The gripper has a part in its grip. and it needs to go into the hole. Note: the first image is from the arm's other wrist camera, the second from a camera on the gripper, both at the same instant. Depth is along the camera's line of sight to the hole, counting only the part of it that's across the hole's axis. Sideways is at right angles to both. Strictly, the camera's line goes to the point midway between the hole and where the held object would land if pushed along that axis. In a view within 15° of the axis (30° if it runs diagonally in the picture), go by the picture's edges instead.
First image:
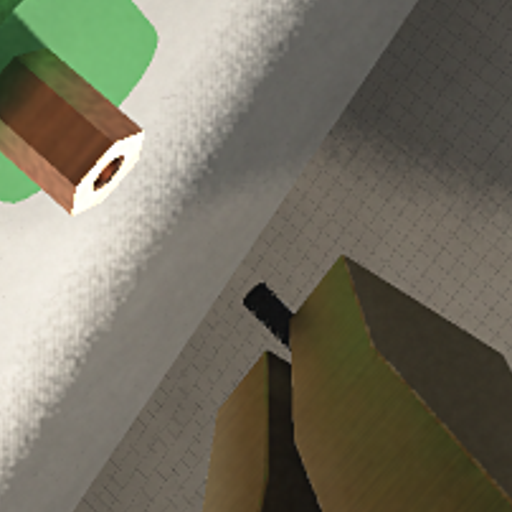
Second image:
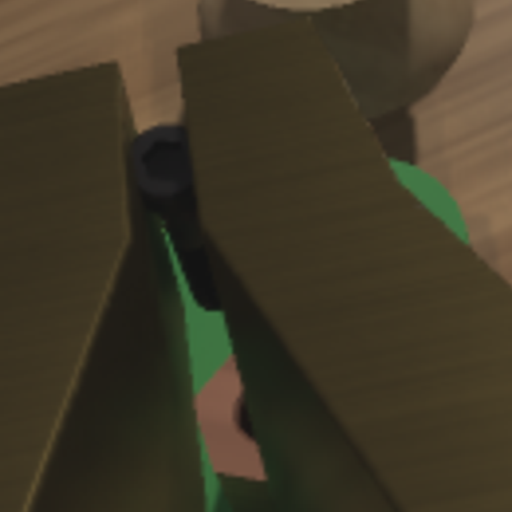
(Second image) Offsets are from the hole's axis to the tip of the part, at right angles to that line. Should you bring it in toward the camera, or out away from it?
In toward the camera
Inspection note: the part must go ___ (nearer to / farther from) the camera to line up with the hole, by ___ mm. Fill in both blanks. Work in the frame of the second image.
Nearer to, 1.1 mm
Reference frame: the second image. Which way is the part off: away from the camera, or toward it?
away
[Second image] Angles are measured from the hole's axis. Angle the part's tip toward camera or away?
toward
